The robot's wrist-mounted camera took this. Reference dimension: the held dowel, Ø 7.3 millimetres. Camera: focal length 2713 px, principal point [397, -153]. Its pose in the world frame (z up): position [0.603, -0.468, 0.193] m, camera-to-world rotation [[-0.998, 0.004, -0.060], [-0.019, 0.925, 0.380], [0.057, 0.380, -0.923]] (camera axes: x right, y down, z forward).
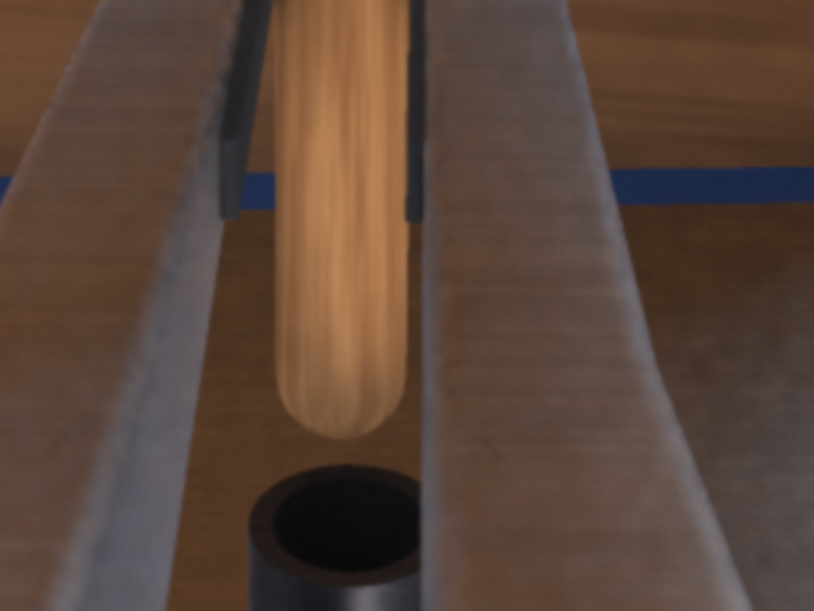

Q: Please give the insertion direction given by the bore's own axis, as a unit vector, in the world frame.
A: [0.00, 1.00, 0.00]
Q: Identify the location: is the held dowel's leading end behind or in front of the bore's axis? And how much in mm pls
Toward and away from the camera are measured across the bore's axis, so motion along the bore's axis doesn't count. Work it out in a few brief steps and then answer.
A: Tip at [340, 429], bore at [349, 523]
Gap along the axis ≈ 1.4 mm
Pushed straight in, it lands at [340, 451]
Its miss has a component of 72.7 px away from the viewer
Scale that way ≈ 10.72 px/mm
Offset = 72.7 / 10.72 = 6.8 mm
So: 6.8 mm behind
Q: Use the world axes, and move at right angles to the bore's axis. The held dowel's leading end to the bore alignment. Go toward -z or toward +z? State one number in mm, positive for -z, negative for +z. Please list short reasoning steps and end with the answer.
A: Move to the right ≈ 0.6 mm, along [-1.00, 0.00, 0.05]
Move away from the viewer ≈ -6.8 mm, along [-0.05, 0.00, -1.00]
z: 0.6 × 0.05 + -6.8 × -1.0 = 6.8 mm
So: -6.8
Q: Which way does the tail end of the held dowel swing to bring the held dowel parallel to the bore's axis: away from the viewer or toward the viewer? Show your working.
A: If it were straight, the held dowel would be seen about 56° from end-on
It's seen about 61° from end-on
Its tail end leans 61 - 56 = 5° away from the viewer, so its tip points toward the viewer
So: toward
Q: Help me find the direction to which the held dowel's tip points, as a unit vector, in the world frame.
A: [0.00, 0.99, 0.10]
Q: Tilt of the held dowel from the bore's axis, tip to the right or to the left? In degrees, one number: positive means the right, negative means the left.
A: 0
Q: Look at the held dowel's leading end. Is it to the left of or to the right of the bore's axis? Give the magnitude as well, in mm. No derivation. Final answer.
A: 0.6 mm left
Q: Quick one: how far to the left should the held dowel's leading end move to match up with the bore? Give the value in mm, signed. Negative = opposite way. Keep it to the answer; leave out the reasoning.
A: -0.6
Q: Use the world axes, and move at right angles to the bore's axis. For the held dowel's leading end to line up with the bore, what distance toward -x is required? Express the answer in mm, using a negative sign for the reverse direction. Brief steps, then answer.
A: Move to the right ≈ 0.6 mm, along [-1.00, 0.00, 0.05]
Move away from the viewer ≈ -6.8 mm, along [-0.05, 0.00, -1.00]
x: 0.6 × -1.0 + -6.8 × -0.05 = -0.3 mm
So: 0.3
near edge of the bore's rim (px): [349, 572]
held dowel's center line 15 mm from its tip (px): [341, 185]
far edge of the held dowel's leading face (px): [341, 415]
